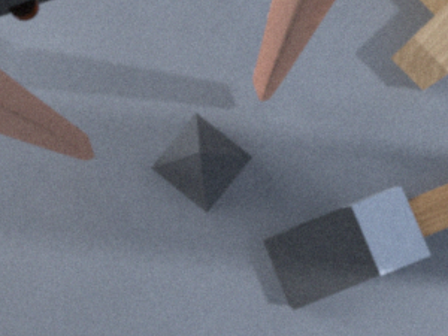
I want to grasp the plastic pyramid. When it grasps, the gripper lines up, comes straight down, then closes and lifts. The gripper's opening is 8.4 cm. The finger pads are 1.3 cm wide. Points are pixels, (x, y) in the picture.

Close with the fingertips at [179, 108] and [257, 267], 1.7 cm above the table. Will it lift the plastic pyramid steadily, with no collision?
No
